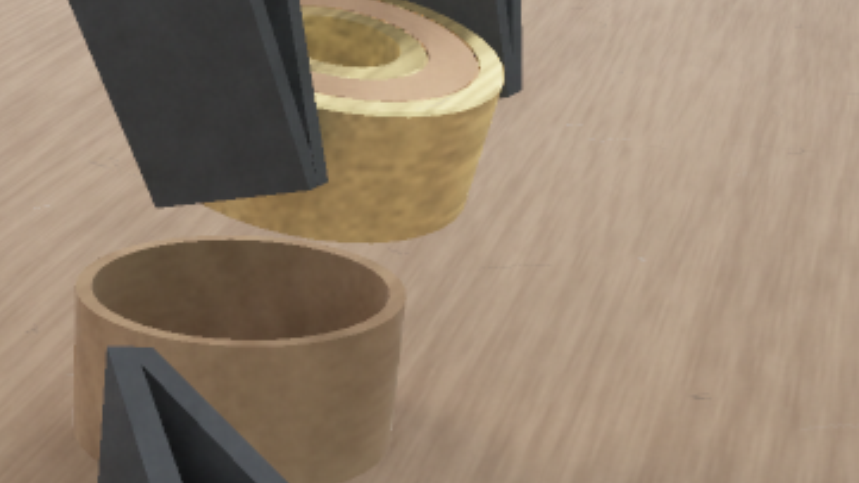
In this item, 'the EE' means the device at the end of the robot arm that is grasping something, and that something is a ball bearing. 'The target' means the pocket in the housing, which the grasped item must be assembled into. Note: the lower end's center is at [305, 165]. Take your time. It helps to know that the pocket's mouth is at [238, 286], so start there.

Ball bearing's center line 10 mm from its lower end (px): [331, 61]
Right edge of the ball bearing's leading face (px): [466, 192]
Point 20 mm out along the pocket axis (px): [251, 87]
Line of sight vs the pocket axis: 70°
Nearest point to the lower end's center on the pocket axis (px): [248, 132]
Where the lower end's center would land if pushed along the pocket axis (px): [292, 326]
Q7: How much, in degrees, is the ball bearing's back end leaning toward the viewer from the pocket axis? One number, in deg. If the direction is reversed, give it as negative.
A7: 8
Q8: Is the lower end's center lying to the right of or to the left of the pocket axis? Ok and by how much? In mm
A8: 5.5 mm right
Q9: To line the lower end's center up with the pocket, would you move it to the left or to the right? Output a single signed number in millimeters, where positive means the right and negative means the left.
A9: -5.5
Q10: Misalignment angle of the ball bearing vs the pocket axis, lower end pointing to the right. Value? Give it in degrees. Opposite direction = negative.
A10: -9
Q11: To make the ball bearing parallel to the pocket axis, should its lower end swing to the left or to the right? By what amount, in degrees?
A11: 9° right
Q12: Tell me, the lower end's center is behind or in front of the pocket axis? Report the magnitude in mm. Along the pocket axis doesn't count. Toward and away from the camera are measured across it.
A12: 10.6 mm in front
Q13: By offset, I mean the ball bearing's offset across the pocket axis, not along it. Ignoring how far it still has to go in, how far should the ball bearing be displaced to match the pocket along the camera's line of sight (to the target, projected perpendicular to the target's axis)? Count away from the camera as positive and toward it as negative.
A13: +10.6 mm
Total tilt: 12°
